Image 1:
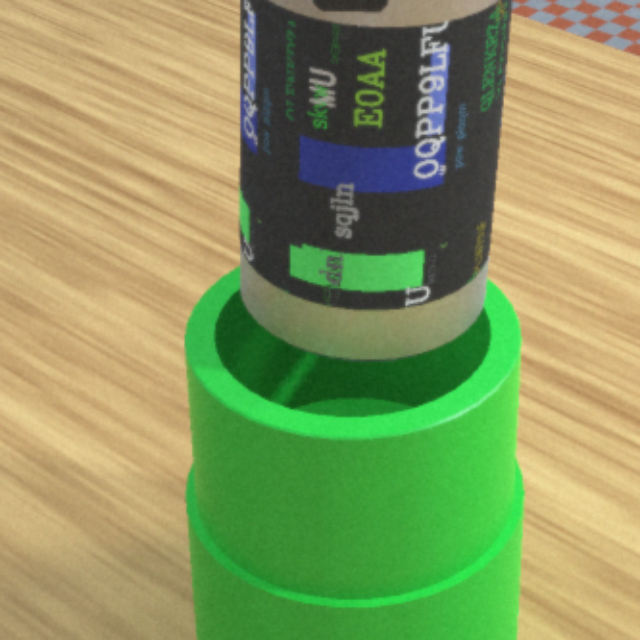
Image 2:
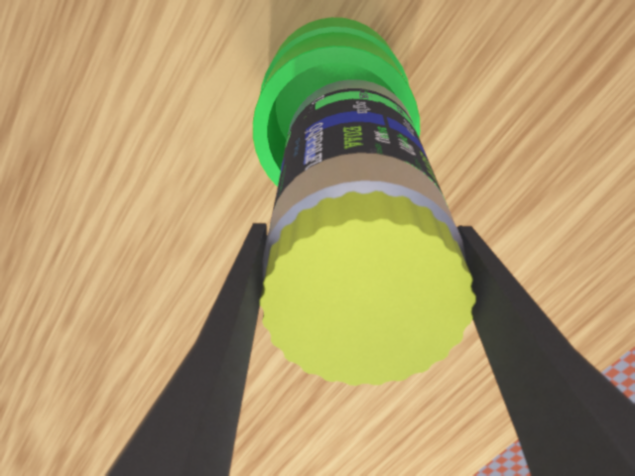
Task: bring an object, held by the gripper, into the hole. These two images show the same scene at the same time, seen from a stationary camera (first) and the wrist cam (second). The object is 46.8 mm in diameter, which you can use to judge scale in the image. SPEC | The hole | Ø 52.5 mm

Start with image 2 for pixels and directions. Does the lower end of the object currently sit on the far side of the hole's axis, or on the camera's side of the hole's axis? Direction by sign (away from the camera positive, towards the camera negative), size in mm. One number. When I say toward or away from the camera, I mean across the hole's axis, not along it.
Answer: +1.7

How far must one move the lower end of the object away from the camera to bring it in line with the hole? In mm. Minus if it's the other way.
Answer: -1.7

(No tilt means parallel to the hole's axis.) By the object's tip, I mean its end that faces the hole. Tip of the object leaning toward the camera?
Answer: Yes

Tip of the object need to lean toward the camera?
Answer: No

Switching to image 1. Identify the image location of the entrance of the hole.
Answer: (352, 329)

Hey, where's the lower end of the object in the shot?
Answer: (362, 292)

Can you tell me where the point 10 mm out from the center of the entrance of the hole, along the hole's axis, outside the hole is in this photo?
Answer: (352, 285)

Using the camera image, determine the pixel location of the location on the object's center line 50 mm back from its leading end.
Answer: (373, 60)

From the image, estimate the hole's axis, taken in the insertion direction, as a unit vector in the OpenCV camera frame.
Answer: [0.01, 0.87, 0.50]

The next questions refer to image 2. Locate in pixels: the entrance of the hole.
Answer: (335, 134)

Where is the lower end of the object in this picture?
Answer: (350, 141)

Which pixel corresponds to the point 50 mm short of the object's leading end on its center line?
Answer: (356, 204)

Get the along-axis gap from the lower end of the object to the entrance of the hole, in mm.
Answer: 4.7 mm

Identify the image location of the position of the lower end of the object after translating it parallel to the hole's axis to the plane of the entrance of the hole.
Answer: (350, 137)

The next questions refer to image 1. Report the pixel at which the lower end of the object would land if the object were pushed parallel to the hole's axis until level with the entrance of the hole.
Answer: (362, 312)
